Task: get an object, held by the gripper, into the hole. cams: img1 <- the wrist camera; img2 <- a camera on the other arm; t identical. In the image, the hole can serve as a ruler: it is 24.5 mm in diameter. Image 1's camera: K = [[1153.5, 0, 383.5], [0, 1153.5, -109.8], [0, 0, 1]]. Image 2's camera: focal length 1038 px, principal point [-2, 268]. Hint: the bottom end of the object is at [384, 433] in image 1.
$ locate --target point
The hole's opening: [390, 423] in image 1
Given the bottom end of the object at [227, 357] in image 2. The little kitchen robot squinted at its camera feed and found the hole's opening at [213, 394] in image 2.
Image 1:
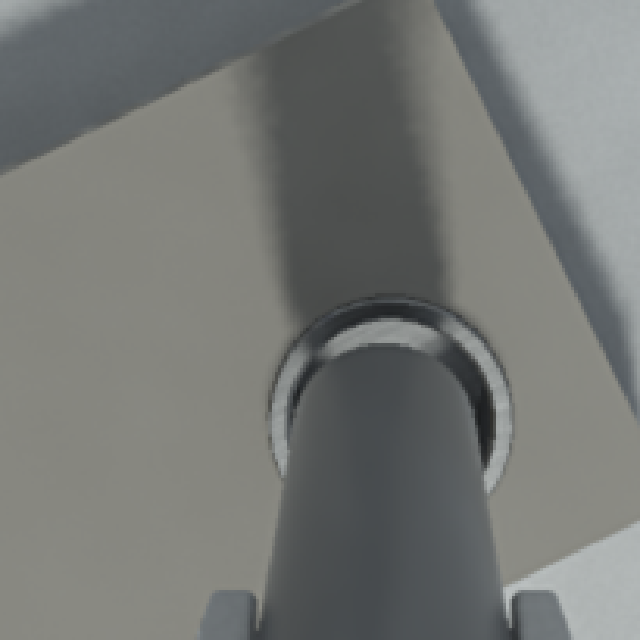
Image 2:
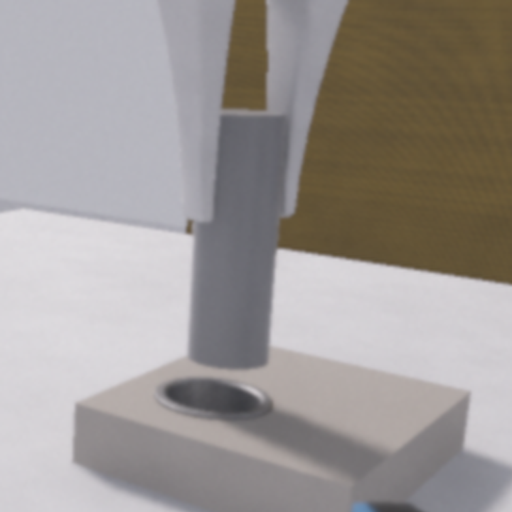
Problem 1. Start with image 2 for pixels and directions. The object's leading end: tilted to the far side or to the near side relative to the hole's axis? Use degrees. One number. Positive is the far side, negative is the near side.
-0.9
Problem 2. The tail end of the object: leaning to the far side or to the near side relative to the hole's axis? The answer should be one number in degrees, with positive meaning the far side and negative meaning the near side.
+0.9
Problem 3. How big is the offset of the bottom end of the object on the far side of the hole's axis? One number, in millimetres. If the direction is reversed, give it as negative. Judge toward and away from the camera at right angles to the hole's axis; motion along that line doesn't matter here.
-2
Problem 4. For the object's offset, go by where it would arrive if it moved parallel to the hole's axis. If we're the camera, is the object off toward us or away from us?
toward us
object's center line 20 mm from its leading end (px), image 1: [384, 533]
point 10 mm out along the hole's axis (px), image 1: [391, 462]
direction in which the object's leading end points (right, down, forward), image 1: [0.00, 0.00, 1.00]
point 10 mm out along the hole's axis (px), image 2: [215, 357]
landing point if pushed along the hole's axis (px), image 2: [224, 399]
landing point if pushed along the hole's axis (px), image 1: [384, 393]
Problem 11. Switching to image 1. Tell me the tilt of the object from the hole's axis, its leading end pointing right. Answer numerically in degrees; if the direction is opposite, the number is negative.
-0.1
